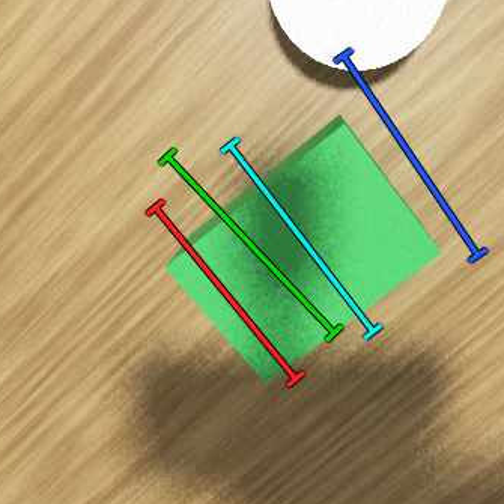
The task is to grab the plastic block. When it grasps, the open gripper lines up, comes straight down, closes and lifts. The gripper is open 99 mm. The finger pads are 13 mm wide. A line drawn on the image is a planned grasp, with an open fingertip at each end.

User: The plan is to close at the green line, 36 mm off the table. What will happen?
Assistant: It's held firmly, and lifts cleanly.
